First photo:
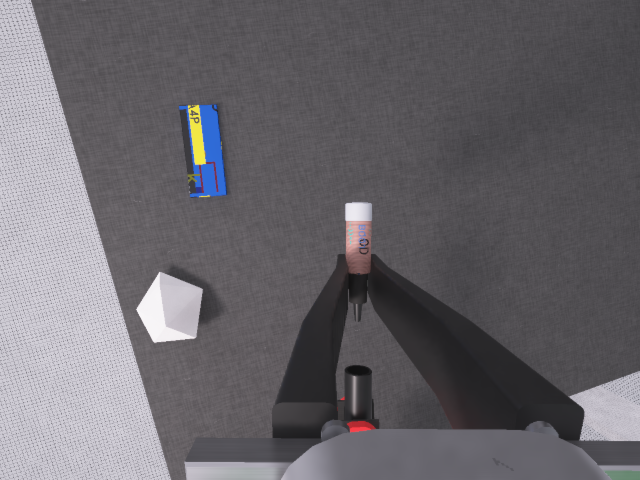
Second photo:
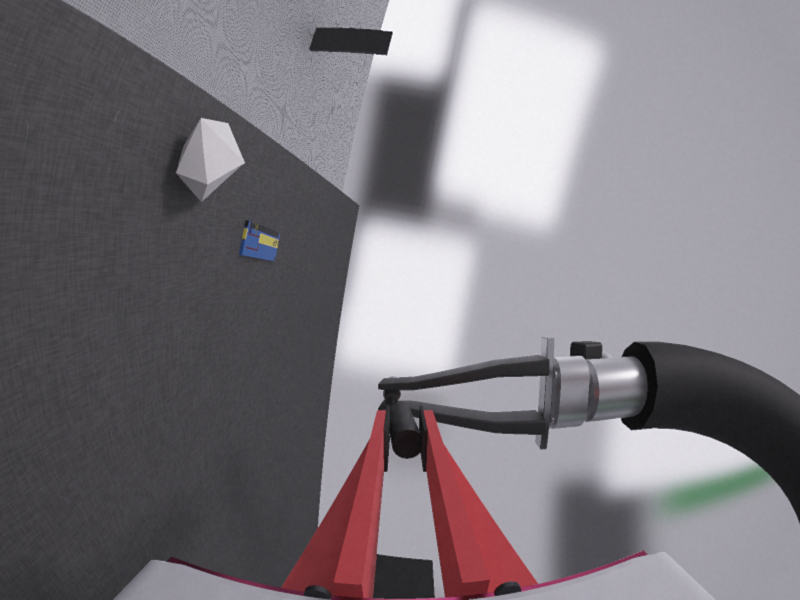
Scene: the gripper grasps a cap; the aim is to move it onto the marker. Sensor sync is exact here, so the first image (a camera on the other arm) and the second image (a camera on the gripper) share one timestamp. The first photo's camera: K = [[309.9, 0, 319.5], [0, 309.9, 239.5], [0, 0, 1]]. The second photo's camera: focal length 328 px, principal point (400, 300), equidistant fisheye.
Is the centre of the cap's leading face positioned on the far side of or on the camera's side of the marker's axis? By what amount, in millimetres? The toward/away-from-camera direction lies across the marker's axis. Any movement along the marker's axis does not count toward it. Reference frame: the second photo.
0 mm
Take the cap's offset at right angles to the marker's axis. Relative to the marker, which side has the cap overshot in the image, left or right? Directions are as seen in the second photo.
Right
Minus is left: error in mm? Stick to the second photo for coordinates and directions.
6 mm
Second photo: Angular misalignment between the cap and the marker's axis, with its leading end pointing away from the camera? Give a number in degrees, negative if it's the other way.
1
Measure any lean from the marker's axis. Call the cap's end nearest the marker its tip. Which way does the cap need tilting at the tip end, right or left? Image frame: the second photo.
Right
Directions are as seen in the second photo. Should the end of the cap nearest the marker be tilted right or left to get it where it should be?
right
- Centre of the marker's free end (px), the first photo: (357, 320)
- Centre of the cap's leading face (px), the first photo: (358, 370)
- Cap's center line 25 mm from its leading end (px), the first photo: (357, 416)
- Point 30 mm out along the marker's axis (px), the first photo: (357, 372)
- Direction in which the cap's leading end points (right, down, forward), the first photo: [0.01, -1.00, 0.01]
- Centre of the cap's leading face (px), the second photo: (399, 414)
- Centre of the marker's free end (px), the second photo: (390, 403)
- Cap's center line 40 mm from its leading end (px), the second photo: (406, 438)
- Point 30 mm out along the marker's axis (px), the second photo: (389, 417)
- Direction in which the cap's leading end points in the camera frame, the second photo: [-0.09, 0.05, 0.99]
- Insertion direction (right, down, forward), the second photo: [0.00, 0.05, 1.00]
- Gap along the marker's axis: 26 mm
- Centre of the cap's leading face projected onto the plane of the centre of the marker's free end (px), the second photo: (399, 403)
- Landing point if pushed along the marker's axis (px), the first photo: (358, 324)
